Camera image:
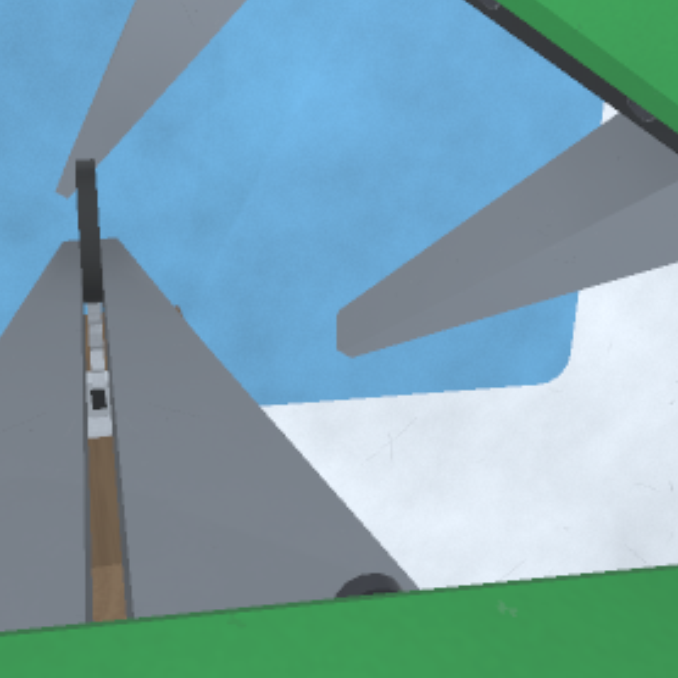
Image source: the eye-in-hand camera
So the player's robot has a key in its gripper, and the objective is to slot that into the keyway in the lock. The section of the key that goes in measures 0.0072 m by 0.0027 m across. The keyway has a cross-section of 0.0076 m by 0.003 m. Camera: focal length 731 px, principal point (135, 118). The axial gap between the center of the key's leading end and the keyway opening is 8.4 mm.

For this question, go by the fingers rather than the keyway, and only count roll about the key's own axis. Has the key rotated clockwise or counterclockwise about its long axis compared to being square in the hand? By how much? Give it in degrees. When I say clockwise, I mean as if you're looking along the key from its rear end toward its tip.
Hard to tell from this view: probably between 13.0° clockwise and 17.0° counterclockwise. A closer look or another angle would help.
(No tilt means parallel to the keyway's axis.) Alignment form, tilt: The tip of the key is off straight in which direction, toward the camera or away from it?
The tip is off straight by 4.3° toward the camera.
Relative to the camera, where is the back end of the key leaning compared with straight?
Away from the camera
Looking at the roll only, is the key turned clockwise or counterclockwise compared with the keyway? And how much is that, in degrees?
Hard to tell from this view: probably between 8.0° clockwise and 22.0° counterclockwise. I'd look again from closer, or from another side.
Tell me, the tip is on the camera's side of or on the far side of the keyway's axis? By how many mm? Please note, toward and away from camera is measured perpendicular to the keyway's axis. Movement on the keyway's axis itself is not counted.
Camera's side, 7.9 mm
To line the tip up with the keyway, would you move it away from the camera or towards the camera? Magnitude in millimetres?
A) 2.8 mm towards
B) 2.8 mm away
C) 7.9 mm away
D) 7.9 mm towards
C
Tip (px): (98, 383)
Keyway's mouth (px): (98, 399)
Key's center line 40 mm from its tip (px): (86, 187)
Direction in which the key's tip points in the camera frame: [0.05, 0.99, 0.13]
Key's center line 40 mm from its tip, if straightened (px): (88, 191)
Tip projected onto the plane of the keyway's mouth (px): (100, 421)
